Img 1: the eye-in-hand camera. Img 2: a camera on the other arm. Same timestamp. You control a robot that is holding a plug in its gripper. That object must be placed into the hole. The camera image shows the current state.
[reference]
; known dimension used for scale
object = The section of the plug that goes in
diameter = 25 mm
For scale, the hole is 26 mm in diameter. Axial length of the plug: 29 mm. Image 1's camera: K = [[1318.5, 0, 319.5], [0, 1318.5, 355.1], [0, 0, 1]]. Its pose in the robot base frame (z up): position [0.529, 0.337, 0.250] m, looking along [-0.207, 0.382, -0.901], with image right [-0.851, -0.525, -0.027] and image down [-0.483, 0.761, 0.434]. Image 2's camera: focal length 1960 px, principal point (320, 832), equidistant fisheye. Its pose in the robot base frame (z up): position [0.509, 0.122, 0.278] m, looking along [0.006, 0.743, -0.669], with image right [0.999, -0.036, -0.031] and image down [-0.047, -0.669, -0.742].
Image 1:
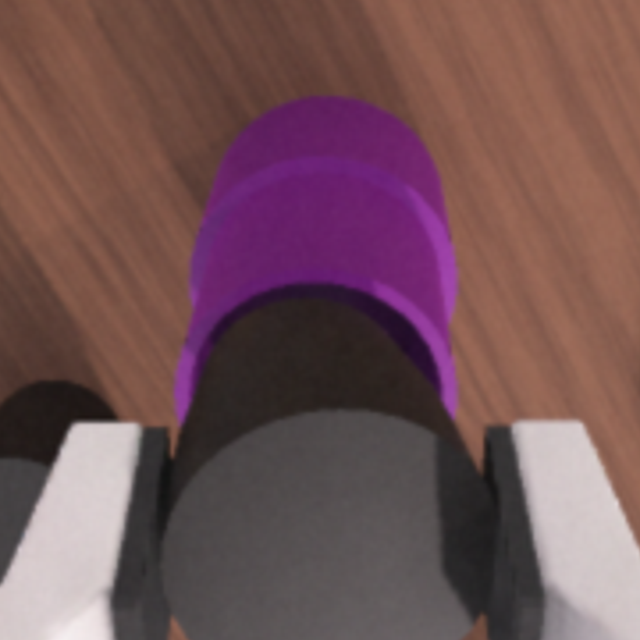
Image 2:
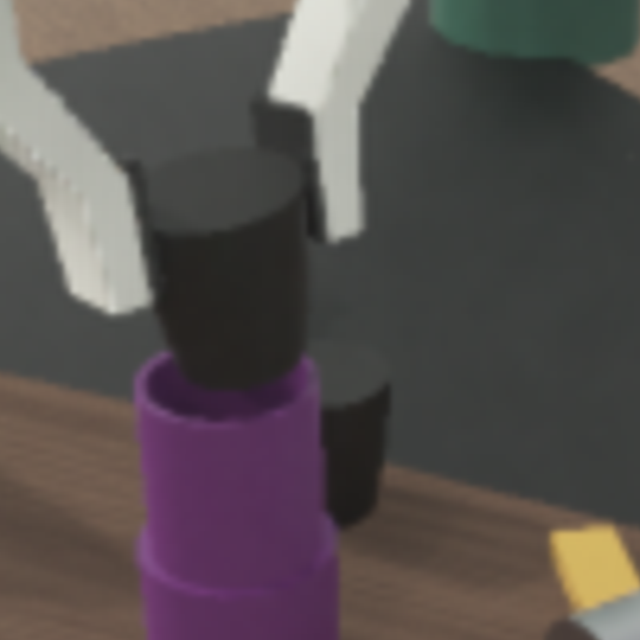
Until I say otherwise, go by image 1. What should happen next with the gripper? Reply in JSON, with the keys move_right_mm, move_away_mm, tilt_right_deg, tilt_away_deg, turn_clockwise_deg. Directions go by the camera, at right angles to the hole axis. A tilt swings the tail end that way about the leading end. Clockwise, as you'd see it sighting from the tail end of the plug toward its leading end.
{"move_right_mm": 1.2, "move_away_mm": 3.5, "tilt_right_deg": -7, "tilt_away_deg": 1, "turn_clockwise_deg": 0}
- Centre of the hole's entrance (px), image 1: (315, 399)
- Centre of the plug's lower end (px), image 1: (303, 393)
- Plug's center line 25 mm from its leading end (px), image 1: (328, 533)
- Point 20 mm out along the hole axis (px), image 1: (308, 503)
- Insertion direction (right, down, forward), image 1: [0.03, -0.43, 0.90]
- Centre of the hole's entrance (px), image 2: (226, 379)
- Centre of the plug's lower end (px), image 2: (241, 354)
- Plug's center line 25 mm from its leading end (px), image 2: (217, 213)
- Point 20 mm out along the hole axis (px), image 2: (218, 264)
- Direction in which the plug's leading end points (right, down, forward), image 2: [0.12, 0.69, 0.72]
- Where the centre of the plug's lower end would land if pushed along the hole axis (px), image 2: (243, 386)
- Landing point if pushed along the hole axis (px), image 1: (305, 367)

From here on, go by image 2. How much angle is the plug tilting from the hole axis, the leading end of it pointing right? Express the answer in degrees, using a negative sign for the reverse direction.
5.5

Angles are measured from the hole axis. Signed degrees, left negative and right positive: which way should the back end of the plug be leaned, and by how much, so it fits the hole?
+5.5°
